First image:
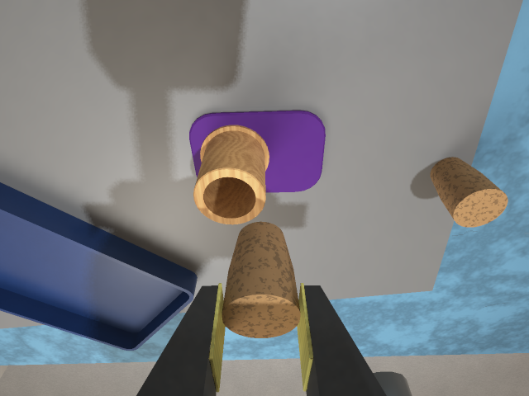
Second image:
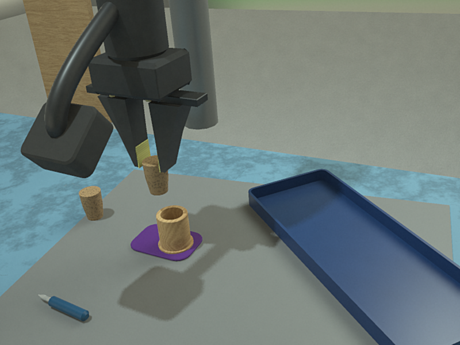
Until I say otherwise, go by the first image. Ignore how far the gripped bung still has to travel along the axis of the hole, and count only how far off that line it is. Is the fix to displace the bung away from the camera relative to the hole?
No
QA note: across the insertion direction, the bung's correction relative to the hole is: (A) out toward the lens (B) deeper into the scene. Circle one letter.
A
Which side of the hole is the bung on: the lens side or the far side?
the far side
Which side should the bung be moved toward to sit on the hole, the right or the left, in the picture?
left
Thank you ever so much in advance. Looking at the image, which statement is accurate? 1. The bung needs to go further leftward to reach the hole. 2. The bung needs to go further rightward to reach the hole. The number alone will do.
1
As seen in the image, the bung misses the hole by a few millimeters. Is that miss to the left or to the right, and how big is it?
To the right, 12.1 mm
